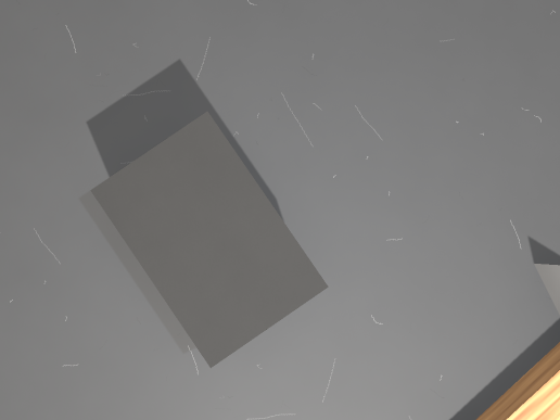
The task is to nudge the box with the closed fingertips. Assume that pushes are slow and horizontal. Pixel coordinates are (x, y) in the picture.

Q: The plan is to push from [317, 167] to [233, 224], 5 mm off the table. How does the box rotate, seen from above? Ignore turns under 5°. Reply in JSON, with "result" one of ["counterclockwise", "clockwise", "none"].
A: {"result": "none"}
